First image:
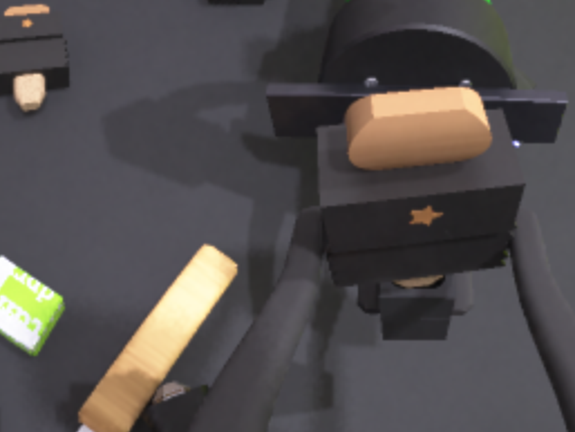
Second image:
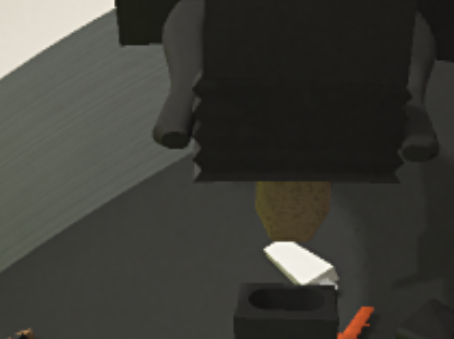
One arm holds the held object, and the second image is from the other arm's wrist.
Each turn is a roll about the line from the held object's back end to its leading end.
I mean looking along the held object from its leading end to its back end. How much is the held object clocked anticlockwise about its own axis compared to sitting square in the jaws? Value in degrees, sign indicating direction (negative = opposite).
-8
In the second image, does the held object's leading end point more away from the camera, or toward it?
Away
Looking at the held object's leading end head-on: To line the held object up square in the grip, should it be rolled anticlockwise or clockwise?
Anticlockwise
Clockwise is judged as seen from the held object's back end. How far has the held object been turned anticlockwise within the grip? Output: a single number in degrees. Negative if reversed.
+8
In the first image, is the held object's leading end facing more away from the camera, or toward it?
Away
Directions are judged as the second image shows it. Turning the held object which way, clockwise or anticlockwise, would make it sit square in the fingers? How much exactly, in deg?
8° clockwise
